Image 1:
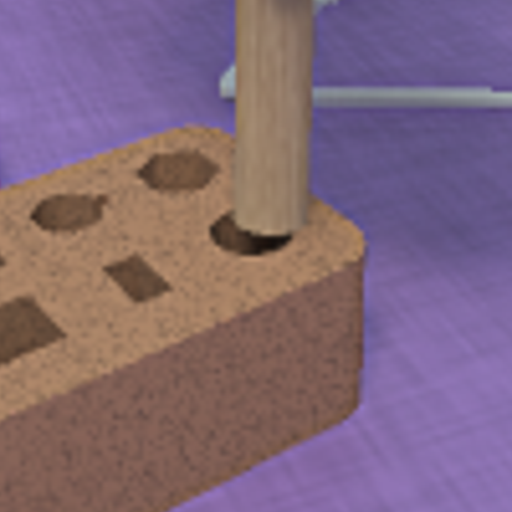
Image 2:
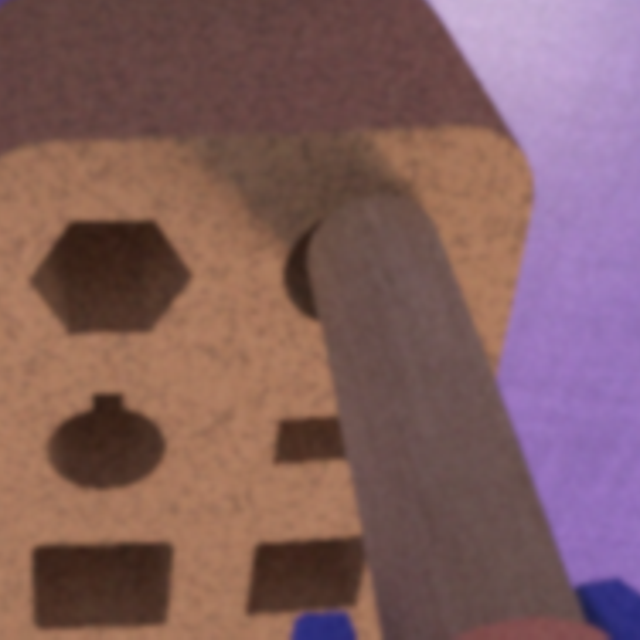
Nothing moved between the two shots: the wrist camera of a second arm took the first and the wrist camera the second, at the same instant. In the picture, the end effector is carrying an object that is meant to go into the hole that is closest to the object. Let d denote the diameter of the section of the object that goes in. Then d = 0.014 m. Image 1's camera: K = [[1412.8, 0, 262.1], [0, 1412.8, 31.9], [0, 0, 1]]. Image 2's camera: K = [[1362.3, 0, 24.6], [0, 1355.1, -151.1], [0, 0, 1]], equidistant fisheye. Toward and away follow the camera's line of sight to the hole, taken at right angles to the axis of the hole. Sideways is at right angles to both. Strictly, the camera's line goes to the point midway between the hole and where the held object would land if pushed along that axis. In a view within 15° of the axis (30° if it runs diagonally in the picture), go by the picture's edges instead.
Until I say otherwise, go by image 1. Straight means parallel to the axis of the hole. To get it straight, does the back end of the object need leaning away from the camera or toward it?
Toward the camera
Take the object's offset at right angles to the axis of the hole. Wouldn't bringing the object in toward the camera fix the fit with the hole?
Yes
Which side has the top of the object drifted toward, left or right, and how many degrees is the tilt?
Right, 2°
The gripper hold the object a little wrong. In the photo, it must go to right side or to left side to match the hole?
Left side
